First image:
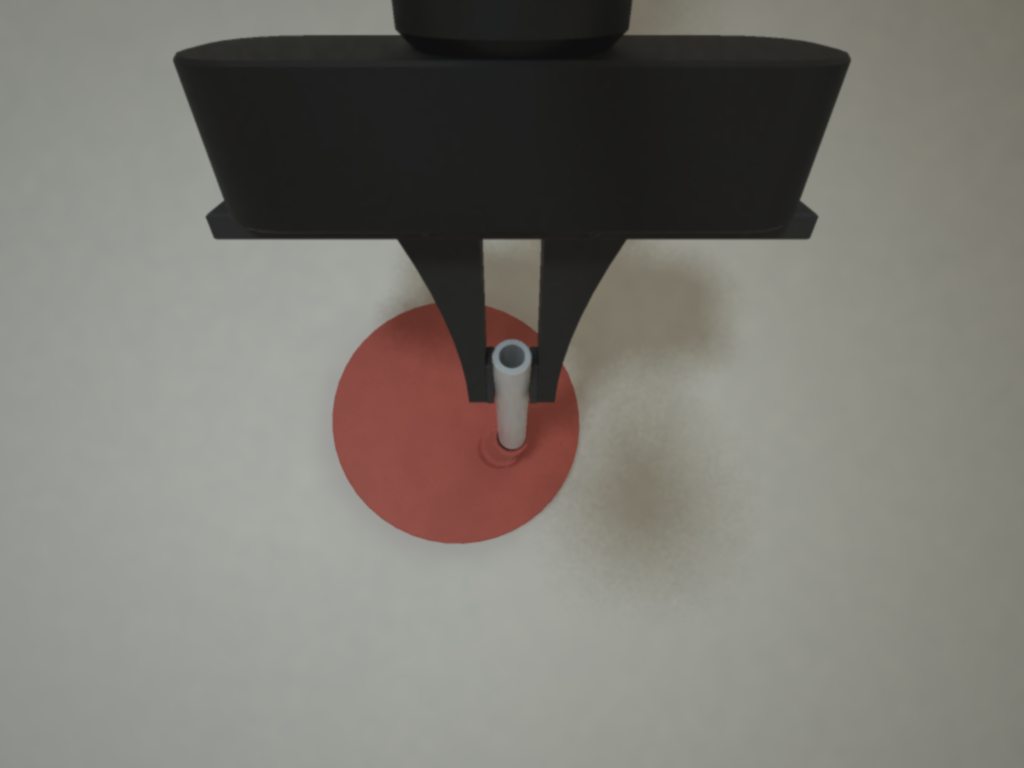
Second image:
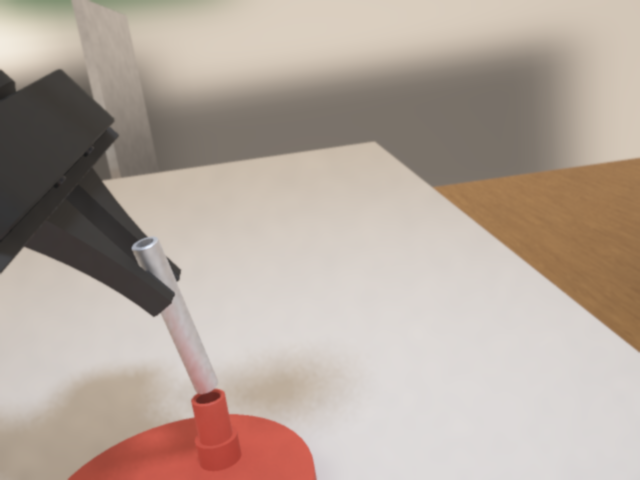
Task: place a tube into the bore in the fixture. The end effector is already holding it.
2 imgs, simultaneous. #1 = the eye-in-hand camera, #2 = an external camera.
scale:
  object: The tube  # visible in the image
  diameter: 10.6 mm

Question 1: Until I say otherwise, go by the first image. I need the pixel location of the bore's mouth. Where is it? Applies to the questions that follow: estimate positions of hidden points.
(510, 437)
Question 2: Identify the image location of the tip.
(511, 436)
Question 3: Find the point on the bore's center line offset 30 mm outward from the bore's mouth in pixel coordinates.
(527, 422)
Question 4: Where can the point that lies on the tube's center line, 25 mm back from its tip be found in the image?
(511, 414)
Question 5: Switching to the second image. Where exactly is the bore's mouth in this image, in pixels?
(207, 396)
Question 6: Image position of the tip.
(206, 385)
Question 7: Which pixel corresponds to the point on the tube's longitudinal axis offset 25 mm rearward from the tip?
(186, 339)
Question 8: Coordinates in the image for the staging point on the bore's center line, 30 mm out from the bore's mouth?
(194, 333)
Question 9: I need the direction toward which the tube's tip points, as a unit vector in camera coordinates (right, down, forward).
[0.25, 0.87, 0.43]
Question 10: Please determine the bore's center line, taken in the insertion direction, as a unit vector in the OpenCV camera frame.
[0.14, 0.96, 0.25]
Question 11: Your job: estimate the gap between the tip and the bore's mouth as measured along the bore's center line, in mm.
6 mm
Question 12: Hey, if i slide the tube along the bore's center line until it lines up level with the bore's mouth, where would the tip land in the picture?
(209, 397)
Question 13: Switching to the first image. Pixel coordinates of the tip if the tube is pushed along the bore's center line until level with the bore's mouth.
(509, 438)
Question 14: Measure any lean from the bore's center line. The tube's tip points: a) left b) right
b
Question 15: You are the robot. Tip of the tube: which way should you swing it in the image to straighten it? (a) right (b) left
b
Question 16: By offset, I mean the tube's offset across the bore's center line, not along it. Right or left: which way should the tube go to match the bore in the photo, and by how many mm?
Right, 1 mm
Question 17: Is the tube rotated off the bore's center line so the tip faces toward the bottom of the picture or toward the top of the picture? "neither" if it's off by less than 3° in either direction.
Down
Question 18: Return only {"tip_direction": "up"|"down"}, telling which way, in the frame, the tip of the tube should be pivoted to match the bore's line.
{"tip_direction": "up"}
